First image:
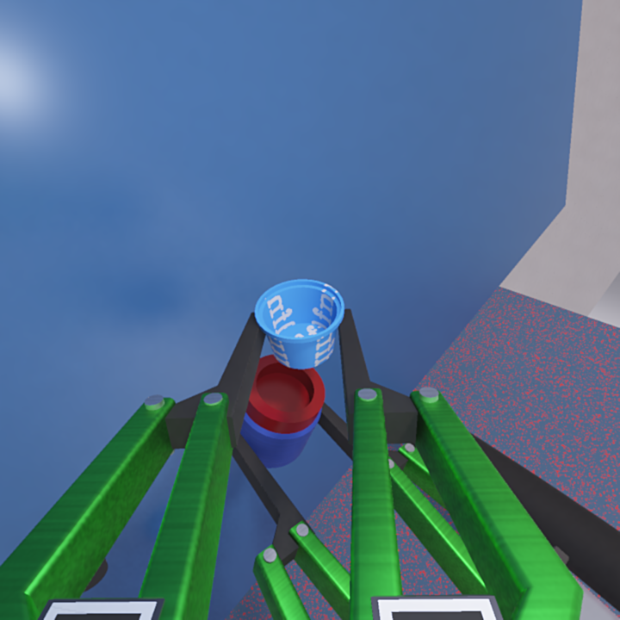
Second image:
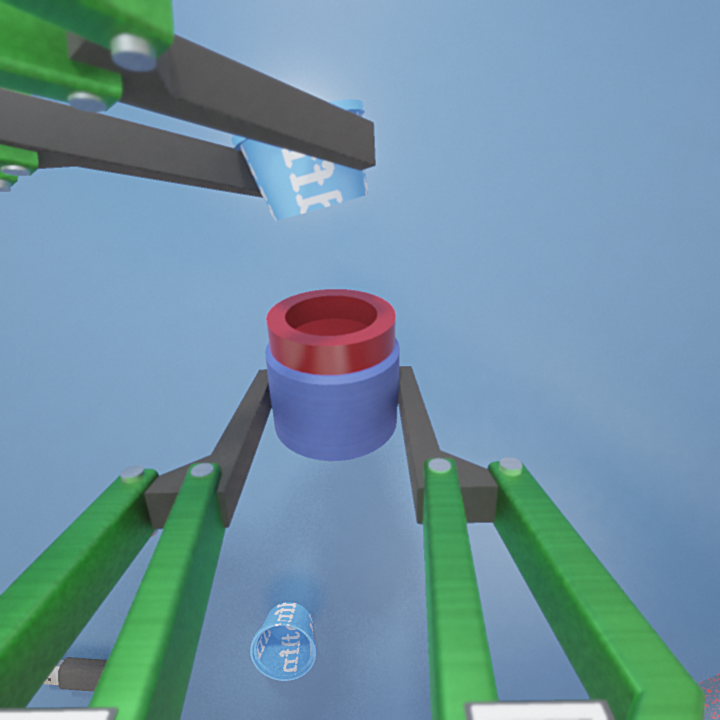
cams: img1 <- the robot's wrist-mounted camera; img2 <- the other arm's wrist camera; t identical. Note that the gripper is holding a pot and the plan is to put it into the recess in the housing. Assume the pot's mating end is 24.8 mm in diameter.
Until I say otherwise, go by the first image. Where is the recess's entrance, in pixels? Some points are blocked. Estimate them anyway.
(285, 385)
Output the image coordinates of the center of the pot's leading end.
(303, 344)
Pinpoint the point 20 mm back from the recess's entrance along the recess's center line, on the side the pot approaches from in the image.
(296, 357)
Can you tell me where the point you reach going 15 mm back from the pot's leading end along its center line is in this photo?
(300, 317)
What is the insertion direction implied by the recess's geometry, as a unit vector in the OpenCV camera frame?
[-0.27, 0.71, 0.65]
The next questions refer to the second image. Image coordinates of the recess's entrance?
(331, 314)
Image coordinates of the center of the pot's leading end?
(321, 207)
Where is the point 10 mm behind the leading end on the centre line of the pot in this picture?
(309, 167)
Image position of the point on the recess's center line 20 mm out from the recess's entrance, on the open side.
(328, 246)
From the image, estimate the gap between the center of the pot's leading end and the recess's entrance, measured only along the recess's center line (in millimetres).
30.7 mm
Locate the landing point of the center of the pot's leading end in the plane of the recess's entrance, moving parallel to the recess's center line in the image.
(326, 316)
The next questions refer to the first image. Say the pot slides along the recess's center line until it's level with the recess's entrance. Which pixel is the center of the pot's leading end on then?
(285, 389)
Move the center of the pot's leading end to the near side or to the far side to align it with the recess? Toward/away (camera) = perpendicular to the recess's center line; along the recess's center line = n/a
Far side
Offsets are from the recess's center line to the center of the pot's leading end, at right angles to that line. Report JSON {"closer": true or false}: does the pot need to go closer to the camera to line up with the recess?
{"closer": false}
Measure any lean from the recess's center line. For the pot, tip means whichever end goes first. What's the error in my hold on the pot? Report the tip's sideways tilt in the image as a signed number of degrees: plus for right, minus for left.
18.1°
